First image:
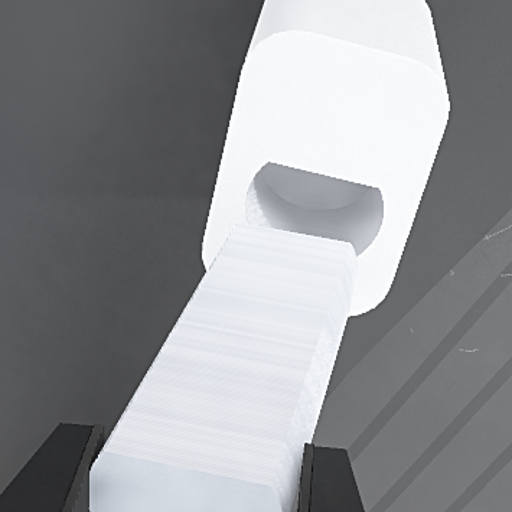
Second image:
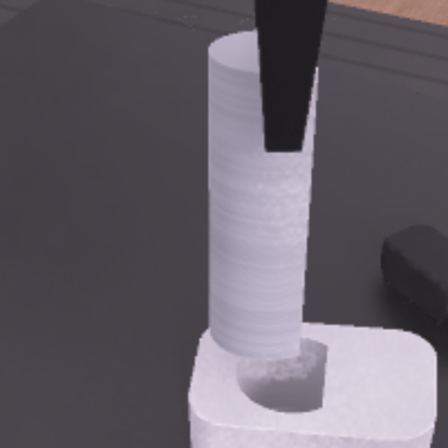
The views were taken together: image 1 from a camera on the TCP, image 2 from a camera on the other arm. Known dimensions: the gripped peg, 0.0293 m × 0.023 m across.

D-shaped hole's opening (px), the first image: (314, 210)
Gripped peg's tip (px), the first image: (290, 266)
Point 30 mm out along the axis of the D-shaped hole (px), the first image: (306, 288)
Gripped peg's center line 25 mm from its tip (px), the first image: (260, 335)
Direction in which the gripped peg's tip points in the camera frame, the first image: [0.15, -0.41, 0.90]
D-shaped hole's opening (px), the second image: (292, 373)
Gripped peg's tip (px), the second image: (265, 330)
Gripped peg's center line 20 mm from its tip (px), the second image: (267, 259)
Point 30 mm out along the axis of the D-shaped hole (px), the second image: (296, 282)
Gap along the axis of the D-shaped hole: 12.0 mm
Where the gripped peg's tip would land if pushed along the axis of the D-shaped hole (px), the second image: (264, 364)
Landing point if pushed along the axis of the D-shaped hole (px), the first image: (294, 236)
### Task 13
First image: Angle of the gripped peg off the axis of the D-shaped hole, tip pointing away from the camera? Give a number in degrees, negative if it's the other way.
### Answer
1
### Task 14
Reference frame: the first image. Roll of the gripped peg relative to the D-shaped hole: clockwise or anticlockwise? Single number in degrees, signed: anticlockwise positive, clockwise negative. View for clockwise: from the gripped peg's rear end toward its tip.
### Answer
8
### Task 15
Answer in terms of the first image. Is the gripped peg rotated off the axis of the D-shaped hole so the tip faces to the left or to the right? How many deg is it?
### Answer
9° right
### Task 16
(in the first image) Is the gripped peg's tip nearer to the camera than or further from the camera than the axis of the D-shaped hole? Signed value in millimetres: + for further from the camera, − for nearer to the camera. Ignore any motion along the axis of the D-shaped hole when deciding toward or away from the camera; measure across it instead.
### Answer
7.4
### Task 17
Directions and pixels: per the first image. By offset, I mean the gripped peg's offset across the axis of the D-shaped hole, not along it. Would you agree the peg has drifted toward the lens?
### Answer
No
